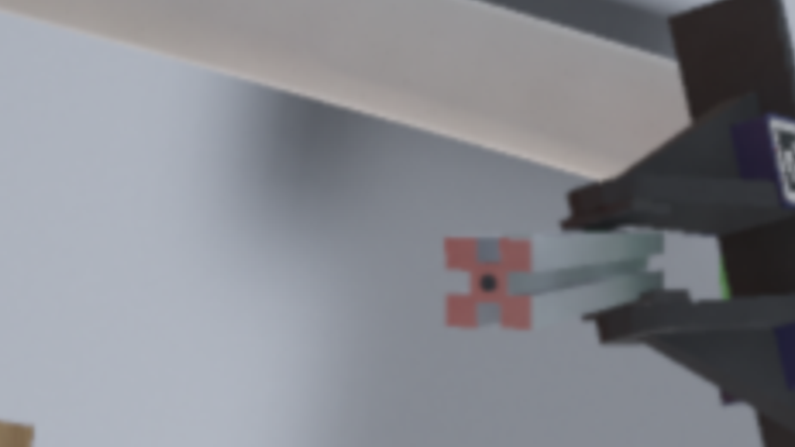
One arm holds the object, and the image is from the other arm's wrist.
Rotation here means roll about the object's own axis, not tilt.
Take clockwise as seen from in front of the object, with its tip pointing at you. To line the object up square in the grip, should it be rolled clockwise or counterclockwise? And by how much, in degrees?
counterclockwise, 15°

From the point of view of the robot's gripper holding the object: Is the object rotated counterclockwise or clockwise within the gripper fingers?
counterclockwise

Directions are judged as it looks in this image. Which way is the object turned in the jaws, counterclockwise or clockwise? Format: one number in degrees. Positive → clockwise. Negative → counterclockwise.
+15

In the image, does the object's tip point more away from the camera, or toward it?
toward
